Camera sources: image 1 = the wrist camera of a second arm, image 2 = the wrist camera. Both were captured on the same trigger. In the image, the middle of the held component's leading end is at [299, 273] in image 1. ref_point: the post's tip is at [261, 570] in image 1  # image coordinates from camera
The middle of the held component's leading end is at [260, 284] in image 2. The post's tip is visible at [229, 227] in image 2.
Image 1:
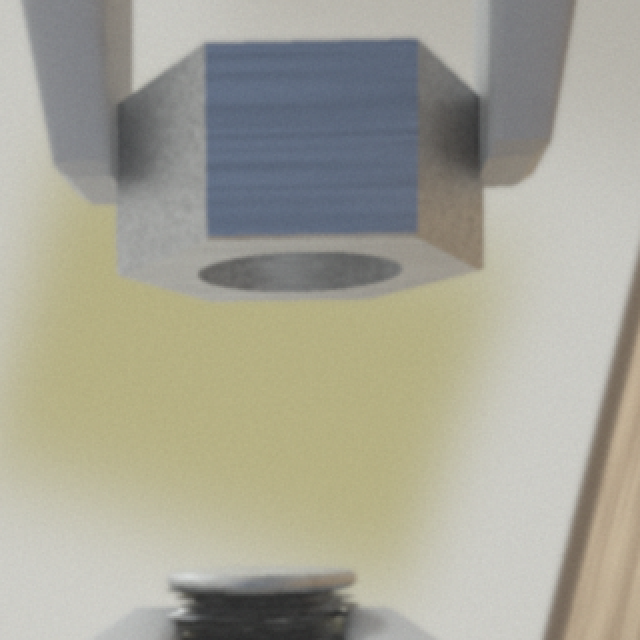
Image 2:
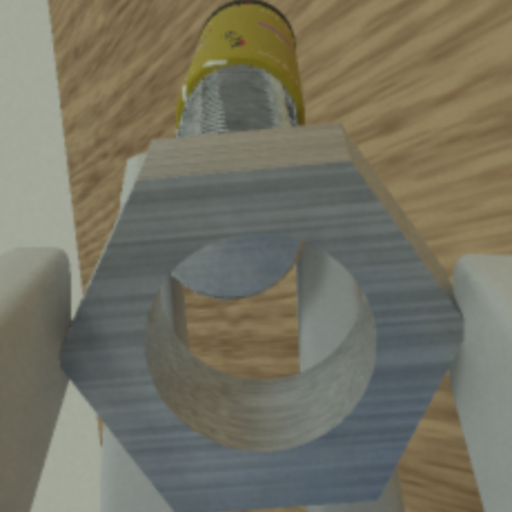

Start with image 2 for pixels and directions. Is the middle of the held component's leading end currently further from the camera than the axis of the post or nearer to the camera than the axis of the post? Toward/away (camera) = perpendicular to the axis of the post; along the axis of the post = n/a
nearer

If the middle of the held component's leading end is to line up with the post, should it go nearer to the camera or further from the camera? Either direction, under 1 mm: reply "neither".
further

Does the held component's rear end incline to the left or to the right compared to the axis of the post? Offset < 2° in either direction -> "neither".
neither
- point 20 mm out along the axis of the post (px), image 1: [259, 370]
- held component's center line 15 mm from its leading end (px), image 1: [298, 122]
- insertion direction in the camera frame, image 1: [0.01, 1.00, 0.04]
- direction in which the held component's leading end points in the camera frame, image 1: [0.01, 1.00, 0.04]
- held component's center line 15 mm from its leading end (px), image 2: [260, 337]
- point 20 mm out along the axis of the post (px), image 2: [224, 277]
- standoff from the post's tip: 30 mm
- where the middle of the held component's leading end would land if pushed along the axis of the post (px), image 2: [261, 208]
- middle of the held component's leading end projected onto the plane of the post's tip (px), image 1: [301, 568]

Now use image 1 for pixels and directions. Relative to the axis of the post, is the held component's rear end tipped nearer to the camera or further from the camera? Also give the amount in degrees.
0.0°

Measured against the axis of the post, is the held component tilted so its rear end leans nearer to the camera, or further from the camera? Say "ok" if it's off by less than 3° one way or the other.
ok

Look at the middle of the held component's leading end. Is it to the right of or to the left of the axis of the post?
right
